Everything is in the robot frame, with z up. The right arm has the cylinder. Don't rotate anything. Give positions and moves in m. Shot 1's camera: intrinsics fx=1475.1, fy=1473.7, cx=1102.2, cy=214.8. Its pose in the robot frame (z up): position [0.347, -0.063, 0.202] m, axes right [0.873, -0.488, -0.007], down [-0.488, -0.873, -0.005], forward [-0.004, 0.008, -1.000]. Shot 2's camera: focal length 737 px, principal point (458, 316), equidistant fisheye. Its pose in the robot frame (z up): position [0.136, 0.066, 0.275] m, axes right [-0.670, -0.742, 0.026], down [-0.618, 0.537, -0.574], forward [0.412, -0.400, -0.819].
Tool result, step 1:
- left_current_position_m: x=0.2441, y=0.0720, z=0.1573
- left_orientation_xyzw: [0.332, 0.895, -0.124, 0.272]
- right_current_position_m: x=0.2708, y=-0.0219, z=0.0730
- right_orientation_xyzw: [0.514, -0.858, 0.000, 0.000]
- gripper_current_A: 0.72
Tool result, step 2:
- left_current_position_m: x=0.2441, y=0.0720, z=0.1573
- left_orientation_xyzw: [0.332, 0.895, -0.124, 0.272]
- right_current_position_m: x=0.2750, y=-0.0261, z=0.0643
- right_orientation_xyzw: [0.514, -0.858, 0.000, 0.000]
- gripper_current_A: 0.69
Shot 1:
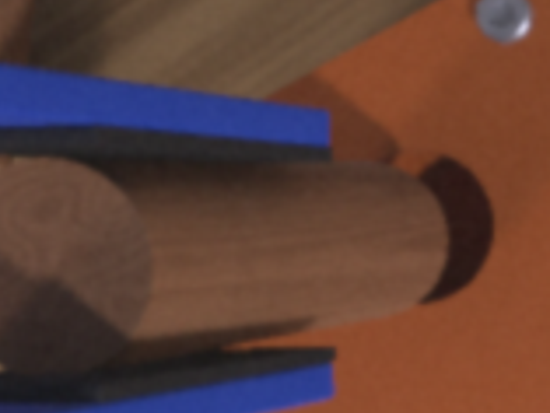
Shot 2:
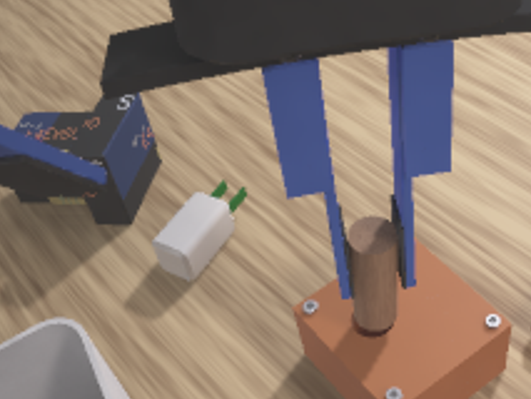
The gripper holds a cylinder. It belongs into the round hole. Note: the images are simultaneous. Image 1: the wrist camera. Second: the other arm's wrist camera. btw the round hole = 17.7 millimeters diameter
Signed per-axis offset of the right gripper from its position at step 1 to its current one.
x=0.0042, y=-0.0042, z=-0.0087

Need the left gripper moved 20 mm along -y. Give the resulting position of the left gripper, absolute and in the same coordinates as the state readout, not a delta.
x=0.2441, y=0.0520, z=0.1573
